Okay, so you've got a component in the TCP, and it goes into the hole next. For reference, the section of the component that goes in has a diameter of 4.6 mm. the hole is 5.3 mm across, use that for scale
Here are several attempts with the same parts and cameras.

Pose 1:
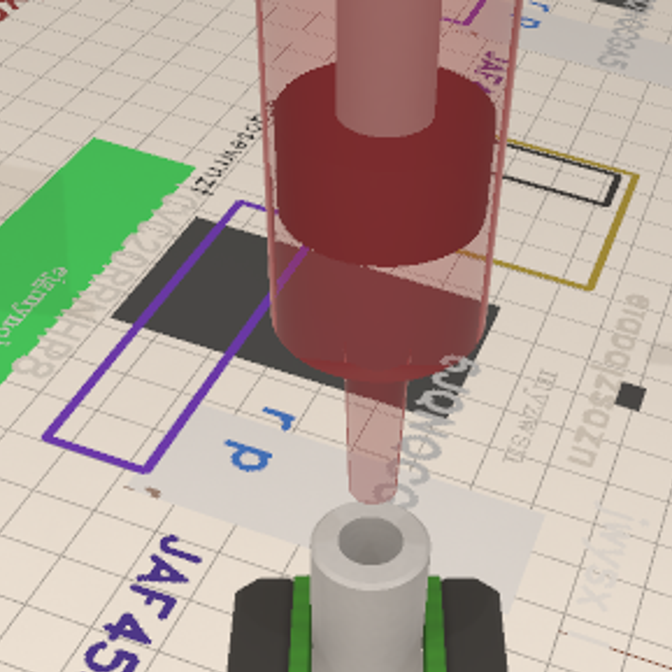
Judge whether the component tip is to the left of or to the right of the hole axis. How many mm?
0 mm
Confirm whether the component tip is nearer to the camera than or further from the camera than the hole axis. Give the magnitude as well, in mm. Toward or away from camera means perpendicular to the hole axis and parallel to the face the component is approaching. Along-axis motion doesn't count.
0 mm
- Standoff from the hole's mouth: 6 mm

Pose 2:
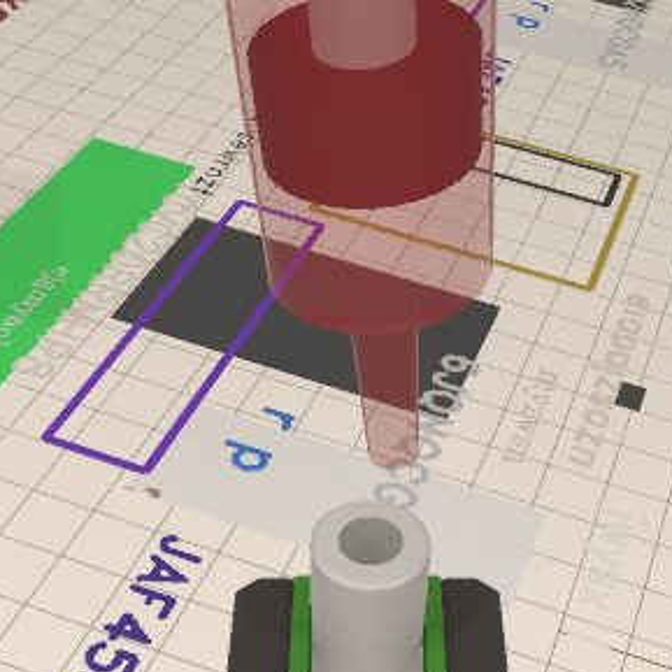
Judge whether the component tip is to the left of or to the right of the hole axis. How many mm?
Right, 1 mm
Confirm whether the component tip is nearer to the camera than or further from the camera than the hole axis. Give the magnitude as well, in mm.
Nearer, 1 mm
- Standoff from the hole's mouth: 11 mm
